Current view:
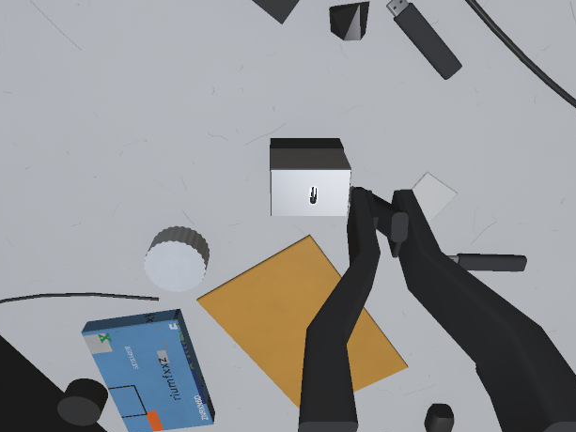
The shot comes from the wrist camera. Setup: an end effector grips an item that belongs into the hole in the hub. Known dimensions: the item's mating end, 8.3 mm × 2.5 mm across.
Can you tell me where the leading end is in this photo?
[351, 195]

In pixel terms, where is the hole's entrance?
[313, 195]

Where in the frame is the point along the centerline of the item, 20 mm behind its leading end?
[368, 206]

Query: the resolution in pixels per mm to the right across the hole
2.2

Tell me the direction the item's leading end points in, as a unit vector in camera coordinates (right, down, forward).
[-0.15, -0.21, 0.97]

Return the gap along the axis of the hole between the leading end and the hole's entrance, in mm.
11.5

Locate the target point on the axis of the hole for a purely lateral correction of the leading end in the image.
[315, 206]

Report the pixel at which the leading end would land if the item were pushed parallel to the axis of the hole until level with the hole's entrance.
[347, 184]

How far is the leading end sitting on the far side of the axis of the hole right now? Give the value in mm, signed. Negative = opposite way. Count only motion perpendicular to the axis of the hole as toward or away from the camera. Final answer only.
-0.6

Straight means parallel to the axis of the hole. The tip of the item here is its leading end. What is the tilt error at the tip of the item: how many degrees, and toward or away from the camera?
9.9° away from the camera

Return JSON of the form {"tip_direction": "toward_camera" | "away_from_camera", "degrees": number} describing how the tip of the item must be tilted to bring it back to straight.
{"tip_direction": "toward_camera", "degrees": 9.9}

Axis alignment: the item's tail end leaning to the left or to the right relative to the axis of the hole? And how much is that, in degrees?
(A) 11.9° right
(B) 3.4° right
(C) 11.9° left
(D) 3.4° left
A

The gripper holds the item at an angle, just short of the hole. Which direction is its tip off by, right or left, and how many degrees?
Left, 11.9 degrees

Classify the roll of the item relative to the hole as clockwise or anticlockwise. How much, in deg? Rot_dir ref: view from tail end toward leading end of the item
0.0°

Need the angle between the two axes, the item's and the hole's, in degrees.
15.4
